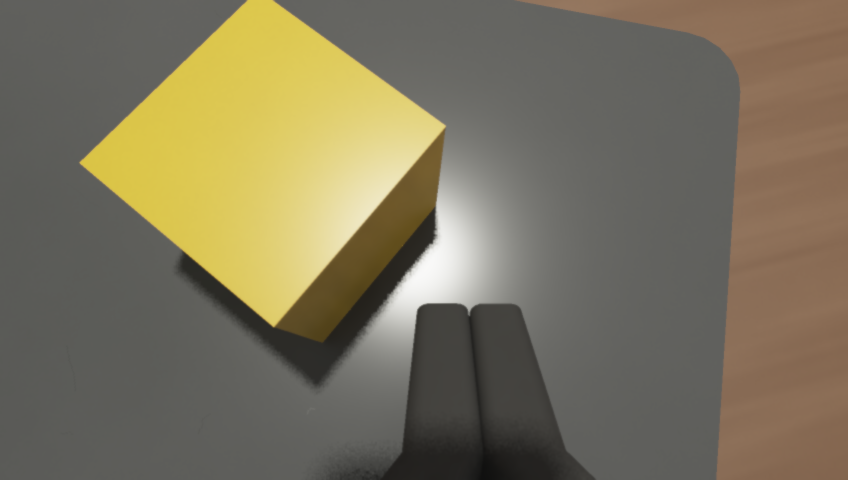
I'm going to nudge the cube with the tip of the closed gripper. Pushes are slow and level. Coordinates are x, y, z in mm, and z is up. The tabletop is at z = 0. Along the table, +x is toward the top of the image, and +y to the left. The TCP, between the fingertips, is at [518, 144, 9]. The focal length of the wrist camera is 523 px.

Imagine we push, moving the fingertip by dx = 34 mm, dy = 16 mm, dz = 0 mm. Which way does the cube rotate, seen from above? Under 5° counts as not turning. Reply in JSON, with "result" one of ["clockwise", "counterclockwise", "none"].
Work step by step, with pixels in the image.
The push goes from [465, 347] to [390, 189].
In the image, it goes mostly up.
The center of mass is at [294, 188]. Projected to the push's height, it's at [305, 205].
The push's line passes right of the center of mass.
Pushing up, right of the center of mass, turns it counterclockwise.
Answer: {"result": "counterclockwise"}
